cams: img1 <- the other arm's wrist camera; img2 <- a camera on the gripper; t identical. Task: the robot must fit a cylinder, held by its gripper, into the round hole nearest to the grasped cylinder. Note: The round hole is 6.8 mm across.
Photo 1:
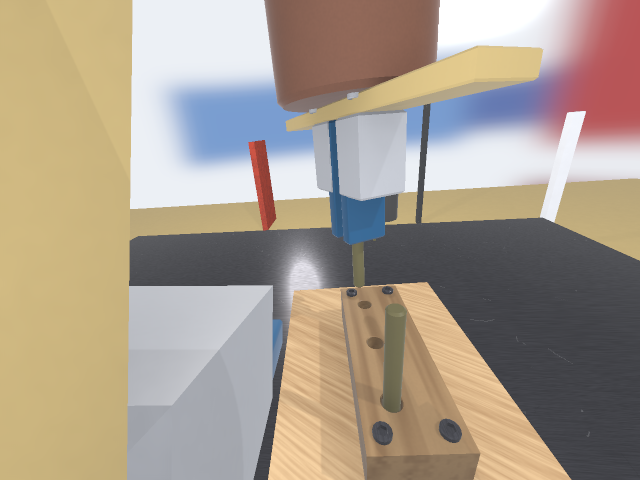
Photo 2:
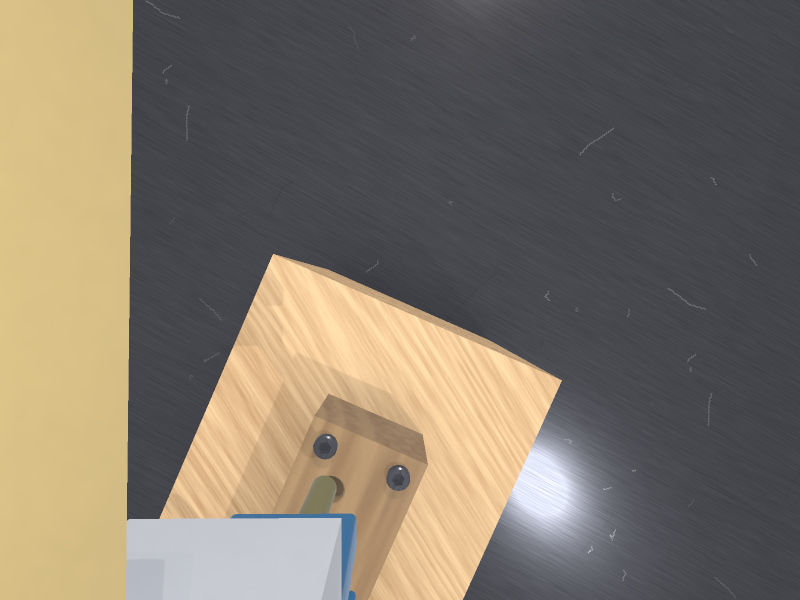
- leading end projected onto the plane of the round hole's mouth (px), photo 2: (330,469)
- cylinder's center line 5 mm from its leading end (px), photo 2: (320,497)
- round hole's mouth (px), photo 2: (329,490)
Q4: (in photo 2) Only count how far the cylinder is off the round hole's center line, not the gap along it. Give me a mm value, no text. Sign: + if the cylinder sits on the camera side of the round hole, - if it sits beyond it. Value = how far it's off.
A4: 5.0
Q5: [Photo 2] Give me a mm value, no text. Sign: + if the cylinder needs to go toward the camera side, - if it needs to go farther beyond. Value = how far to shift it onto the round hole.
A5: -5.0
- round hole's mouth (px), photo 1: (364,304)
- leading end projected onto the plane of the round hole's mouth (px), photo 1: (359,298)
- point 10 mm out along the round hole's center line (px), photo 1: (364,287)
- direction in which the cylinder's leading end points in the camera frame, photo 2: [-0.01, 0.02, 1.00]
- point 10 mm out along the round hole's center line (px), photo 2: (321,513)
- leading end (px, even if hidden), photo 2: (324,486)
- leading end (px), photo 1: (359,285)
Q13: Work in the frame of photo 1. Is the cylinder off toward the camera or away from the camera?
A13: away from the camera
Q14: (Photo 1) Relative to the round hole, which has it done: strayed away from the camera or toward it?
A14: away
